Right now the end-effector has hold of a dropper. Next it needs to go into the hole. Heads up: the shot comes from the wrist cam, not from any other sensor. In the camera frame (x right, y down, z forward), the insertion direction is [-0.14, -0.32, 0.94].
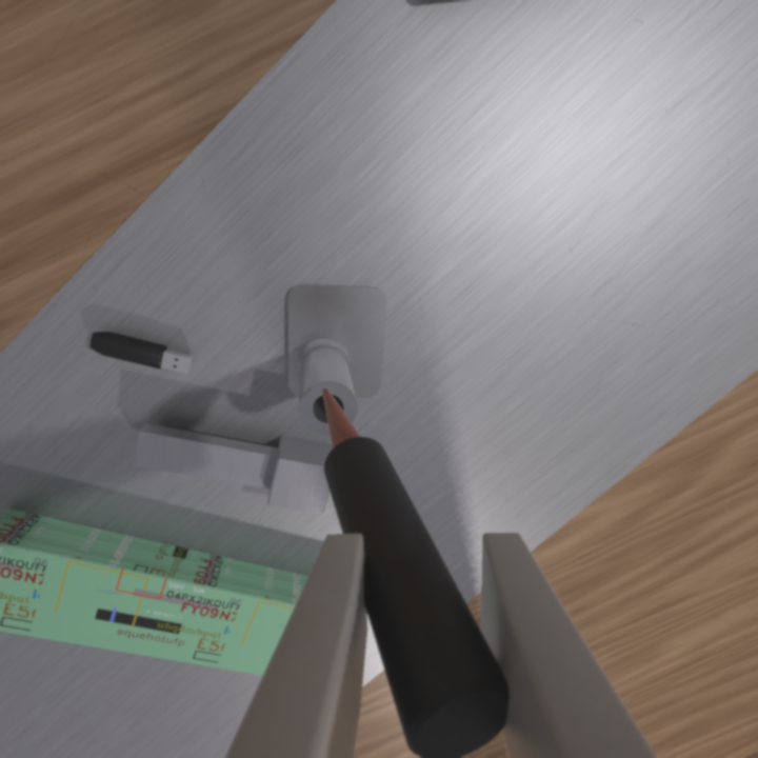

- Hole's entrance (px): [328, 408]
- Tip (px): [325, 390]
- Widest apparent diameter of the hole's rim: 32 px
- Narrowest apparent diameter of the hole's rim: 29 px
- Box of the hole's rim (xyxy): [312, 394, 344, 423]
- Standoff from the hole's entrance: 10.0 mm
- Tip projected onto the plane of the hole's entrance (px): [324, 381]
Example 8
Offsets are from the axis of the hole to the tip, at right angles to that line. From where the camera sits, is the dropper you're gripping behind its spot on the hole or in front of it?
In front
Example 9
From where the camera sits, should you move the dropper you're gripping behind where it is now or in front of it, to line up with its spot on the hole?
Behind
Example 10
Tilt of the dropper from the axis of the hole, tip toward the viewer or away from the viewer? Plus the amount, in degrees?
Toward, 7°
